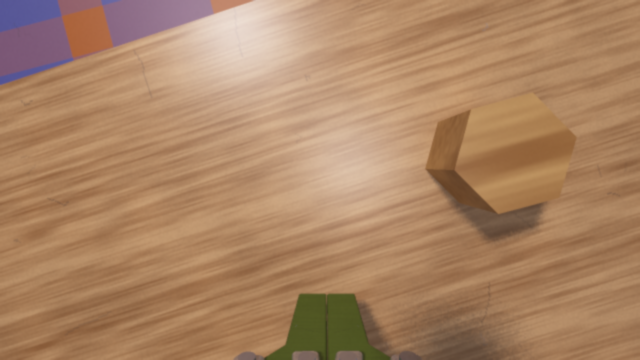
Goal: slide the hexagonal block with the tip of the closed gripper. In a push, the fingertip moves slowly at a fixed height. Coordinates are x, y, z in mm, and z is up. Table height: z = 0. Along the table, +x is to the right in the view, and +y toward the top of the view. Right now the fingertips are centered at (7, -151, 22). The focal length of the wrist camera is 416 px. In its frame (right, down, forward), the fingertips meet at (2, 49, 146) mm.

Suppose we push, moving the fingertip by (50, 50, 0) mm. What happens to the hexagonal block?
It slides along with almost no turn.
